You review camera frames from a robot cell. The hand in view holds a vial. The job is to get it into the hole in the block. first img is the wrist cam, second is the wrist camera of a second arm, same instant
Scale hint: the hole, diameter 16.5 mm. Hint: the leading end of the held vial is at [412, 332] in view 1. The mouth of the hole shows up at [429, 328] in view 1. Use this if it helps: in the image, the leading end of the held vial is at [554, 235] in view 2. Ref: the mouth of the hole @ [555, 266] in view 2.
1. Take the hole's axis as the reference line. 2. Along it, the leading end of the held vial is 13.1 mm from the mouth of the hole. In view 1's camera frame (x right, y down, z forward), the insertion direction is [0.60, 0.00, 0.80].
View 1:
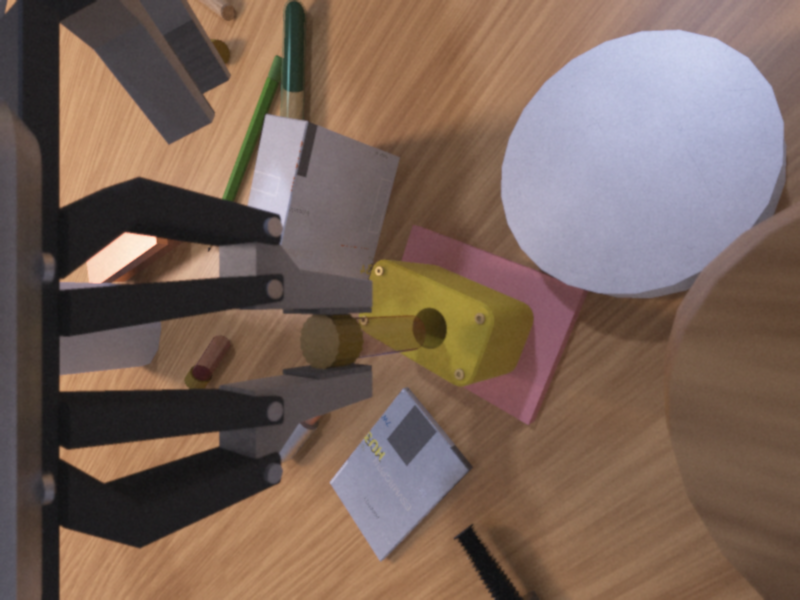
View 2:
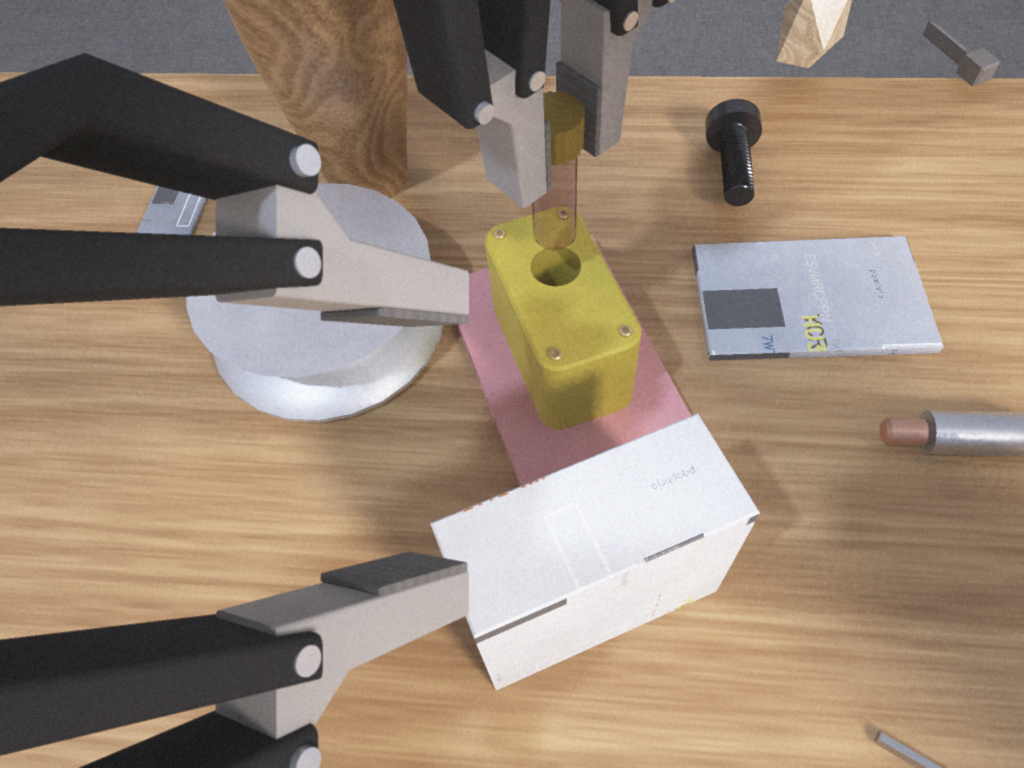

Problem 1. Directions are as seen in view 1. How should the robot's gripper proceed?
It's lined up and straight, so push it straight in.
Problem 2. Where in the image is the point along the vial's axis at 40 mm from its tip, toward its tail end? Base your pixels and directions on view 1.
[337, 339]
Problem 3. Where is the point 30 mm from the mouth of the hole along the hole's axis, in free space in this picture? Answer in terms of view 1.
[381, 332]
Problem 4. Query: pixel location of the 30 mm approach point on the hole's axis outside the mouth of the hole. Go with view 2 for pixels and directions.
[554, 200]
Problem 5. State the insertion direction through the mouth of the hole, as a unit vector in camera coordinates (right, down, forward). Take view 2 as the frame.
[0.06, 0.52, 0.85]
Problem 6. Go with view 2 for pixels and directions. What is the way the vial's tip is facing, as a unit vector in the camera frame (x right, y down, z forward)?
[0.06, 0.52, 0.85]
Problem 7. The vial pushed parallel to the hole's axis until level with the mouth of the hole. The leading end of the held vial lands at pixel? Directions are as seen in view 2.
[555, 262]
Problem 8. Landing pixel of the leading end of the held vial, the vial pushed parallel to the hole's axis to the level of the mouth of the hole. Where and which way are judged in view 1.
[431, 330]
